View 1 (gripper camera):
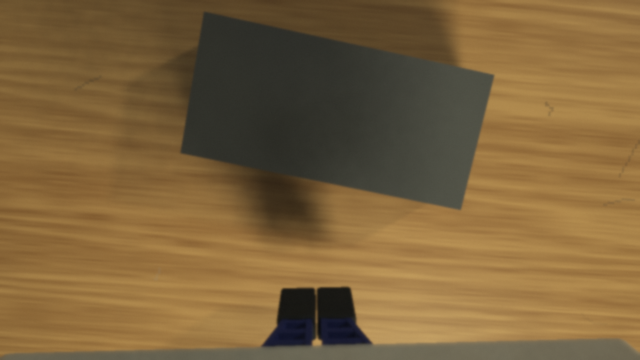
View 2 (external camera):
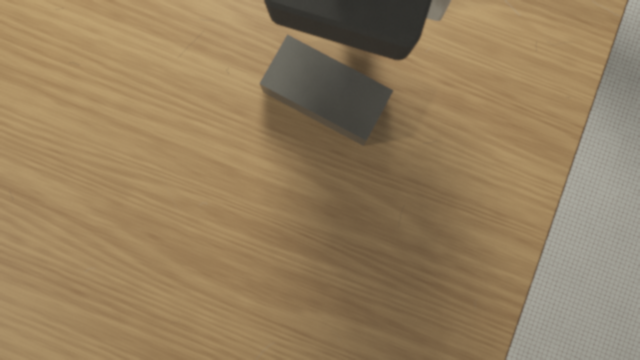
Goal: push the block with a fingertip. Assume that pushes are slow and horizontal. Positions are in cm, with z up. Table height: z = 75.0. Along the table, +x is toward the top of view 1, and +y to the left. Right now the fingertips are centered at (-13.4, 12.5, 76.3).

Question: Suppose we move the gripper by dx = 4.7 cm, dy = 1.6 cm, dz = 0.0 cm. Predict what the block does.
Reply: It slides, and turns clockwise by about 20° (seen from above).

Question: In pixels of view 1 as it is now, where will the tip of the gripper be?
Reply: (258, 133)
